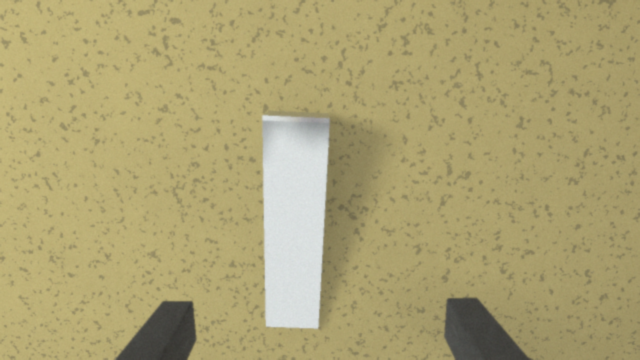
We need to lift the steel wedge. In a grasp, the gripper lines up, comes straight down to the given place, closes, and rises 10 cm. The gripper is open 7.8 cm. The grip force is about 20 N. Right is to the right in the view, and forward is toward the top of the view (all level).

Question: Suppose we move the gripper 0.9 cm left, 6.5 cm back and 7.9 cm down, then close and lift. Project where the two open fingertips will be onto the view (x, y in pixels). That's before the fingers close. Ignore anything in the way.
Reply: [228, 344] and [374, 342]

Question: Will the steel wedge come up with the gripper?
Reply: No

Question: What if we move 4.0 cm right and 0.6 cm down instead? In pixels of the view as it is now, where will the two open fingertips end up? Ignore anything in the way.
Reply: [322, 310] and [562, 307]

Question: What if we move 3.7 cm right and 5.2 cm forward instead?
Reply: [311, 156] and [588, 153]

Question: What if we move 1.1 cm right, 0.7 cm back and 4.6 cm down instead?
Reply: [253, 273] and [437, 271]

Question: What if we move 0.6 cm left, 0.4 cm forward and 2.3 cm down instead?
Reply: [195, 274] and [410, 272]

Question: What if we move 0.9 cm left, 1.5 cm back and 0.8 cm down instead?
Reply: [176, 347] and [407, 344]

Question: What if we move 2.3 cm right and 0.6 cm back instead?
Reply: [269, 337] and [517, 334]

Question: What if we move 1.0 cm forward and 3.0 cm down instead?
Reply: [215, 251] and [423, 248]

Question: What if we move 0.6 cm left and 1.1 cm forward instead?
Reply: [171, 288] and [427, 285]
